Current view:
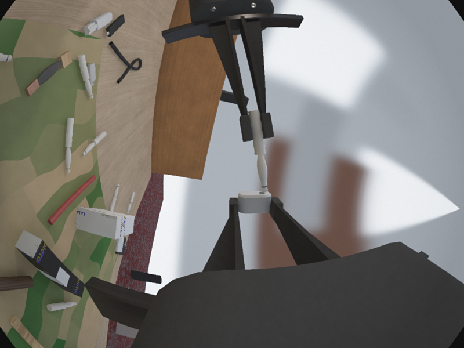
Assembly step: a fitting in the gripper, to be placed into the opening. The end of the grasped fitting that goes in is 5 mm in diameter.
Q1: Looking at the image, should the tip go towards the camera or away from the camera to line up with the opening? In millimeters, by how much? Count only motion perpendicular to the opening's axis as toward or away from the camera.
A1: Hard to tell from this view: probably between 6.0 mm towards and 4.0 mm away. A closer look or another angle would help.

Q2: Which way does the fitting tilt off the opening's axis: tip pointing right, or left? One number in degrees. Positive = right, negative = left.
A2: +10

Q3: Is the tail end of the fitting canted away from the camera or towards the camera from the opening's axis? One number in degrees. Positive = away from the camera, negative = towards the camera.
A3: 0

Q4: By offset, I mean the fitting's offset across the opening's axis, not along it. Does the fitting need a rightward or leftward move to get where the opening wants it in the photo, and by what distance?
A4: Leftward, 2.4 mm

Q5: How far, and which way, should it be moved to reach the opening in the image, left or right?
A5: 2.4 mm left

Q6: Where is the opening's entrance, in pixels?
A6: (261, 192)

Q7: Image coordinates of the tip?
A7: (264, 191)

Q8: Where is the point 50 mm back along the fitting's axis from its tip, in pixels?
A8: (256, 130)

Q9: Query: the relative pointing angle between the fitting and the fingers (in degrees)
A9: 5°

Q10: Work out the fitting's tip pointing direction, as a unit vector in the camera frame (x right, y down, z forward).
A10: [0.16, 0.96, 0.22]

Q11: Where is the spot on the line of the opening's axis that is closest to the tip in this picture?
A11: (262, 190)

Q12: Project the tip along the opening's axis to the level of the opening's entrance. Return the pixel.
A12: (264, 193)

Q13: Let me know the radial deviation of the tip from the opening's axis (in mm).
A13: 2.7 mm
